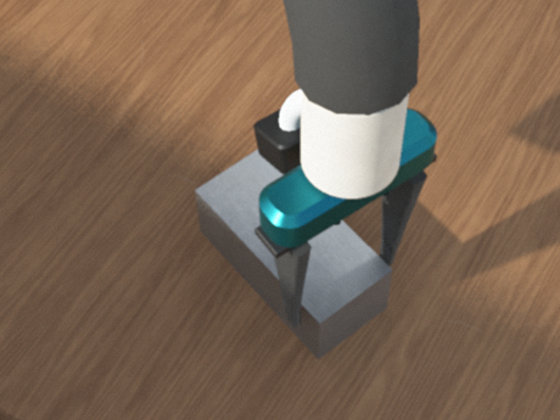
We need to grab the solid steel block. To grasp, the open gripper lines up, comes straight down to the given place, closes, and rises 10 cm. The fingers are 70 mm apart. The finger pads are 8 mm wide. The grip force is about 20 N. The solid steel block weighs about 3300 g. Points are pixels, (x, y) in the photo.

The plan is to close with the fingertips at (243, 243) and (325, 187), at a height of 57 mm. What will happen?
The fingers miss it, and close on air.
